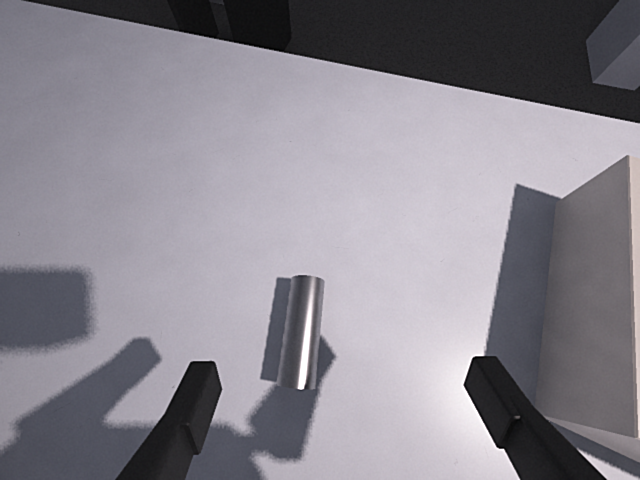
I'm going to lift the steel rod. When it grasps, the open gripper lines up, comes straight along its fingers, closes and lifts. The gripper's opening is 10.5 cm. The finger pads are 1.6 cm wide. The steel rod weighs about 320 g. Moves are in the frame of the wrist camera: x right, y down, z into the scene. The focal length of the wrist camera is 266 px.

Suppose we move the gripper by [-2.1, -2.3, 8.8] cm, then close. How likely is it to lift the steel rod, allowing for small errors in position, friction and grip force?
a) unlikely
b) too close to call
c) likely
b

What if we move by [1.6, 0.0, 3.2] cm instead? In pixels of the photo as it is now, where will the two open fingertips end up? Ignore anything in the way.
[271, 345] and [464, 342]

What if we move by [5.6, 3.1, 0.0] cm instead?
[351, 450] and [597, 445]

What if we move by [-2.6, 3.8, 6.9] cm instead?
[219, 379] and [373, 377]

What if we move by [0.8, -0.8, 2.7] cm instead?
[253, 334] and [453, 331]
